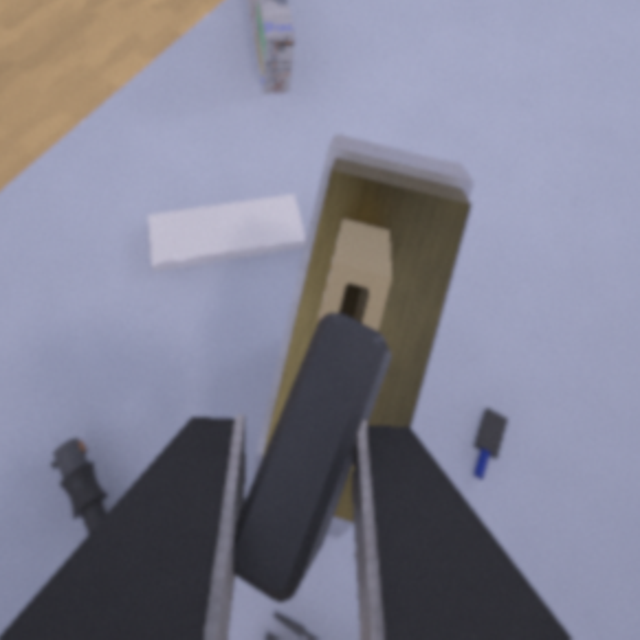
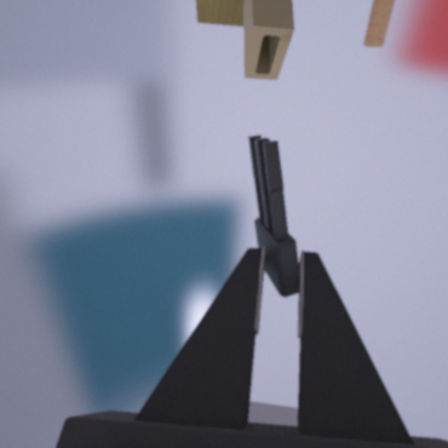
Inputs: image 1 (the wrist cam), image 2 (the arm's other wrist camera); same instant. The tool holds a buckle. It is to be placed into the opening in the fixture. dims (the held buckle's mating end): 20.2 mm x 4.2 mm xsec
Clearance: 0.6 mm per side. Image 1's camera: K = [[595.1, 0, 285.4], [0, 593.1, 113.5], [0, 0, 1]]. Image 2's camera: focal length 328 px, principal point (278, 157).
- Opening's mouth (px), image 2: (266, 56)
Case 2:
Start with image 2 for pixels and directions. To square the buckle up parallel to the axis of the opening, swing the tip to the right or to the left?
Right
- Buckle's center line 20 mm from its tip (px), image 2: (269, 200)
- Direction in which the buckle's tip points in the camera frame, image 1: [0.19, 0.41, 0.89]
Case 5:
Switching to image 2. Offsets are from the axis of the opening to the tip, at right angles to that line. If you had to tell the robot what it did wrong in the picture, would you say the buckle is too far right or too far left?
I'd say it's too far left.
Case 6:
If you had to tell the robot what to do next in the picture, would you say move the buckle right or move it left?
I'd say move it right.
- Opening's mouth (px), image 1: (346, 331)
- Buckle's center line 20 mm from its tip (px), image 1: (339, 428)
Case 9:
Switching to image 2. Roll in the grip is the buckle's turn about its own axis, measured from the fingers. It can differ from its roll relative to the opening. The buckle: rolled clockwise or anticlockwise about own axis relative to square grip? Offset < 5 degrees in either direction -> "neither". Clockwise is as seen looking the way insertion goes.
Clockwise
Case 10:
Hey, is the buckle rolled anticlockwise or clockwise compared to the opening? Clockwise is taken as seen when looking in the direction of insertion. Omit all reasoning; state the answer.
Clockwise
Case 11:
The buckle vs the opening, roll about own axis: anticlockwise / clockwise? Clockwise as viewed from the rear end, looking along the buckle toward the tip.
Clockwise
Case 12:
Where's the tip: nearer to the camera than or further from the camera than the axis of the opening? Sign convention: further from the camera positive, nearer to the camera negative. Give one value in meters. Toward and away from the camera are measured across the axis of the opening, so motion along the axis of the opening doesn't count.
-0.0006
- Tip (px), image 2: (262, 138)
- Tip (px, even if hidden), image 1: (352, 421)
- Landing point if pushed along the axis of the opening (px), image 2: (259, 55)
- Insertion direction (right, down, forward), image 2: [-0.05, -0.95, 0.31]
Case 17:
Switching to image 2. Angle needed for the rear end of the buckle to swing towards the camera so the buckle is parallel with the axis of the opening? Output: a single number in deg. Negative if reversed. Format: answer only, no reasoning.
30
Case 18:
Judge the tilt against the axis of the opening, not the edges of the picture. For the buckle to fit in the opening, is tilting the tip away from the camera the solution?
Yes
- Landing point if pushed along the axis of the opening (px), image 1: (358, 336)
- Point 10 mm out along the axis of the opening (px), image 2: (267, 82)
